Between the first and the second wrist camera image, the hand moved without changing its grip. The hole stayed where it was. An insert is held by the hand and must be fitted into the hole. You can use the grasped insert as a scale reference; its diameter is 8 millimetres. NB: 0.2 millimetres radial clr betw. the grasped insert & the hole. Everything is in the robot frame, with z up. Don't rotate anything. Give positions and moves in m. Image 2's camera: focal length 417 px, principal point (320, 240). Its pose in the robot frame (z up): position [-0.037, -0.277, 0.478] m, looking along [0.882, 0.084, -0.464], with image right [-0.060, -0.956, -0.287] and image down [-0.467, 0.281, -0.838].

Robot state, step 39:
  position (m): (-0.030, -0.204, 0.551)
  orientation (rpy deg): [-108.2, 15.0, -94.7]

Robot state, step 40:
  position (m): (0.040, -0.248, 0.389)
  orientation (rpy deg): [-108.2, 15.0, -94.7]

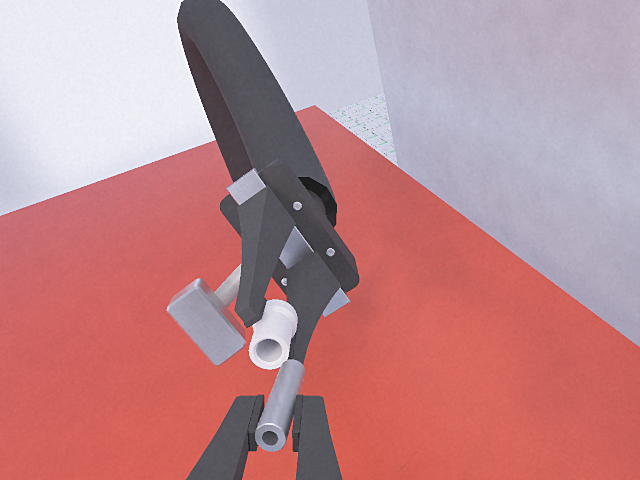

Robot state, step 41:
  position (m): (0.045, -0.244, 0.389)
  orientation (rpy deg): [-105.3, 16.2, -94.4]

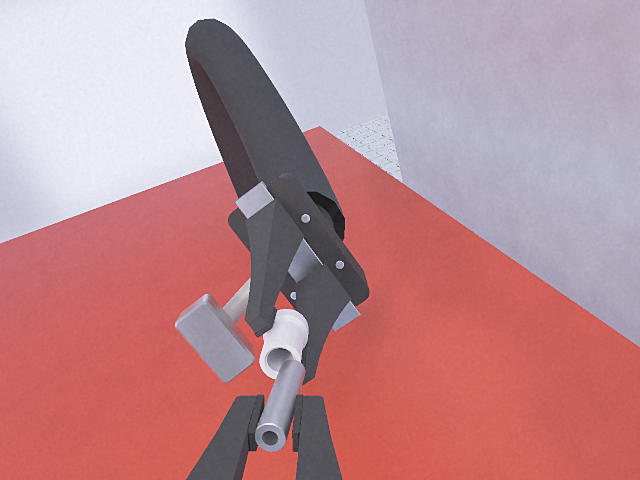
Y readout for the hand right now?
-0.244 m
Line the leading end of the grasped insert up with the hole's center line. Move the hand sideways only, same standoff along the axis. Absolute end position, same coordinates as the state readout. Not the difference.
(0.046, -0.241, 0.393)
